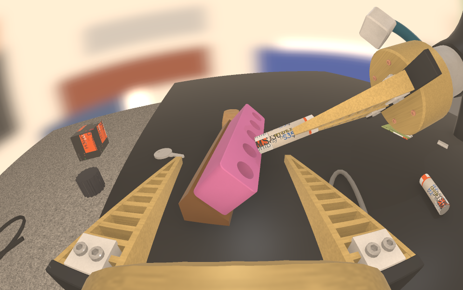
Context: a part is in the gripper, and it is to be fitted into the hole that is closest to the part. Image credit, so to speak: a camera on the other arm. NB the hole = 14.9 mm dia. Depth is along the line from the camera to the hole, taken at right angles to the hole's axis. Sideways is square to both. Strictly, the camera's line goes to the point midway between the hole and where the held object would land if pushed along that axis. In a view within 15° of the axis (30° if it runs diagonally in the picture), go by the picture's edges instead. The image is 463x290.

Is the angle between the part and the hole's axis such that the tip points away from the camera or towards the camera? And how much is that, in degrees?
towards, 15°

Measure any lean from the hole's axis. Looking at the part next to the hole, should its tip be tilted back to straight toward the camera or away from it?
Its tip should be tilted back away from the camera.

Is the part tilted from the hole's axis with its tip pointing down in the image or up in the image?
up

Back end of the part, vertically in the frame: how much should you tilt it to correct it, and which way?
23°, up
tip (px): (257, 145)
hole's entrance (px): (249, 150)
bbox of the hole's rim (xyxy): [242, 143, 256, 157]
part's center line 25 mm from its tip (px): (286, 134)
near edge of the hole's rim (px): (246, 153)
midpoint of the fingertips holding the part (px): (293, 133)
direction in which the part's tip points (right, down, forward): [-0.90, 0.36, 0.25]
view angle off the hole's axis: 65°
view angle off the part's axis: 83°
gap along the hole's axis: 7.3 mm
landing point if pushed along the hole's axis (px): (251, 151)
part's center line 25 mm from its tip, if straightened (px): (279, 124)
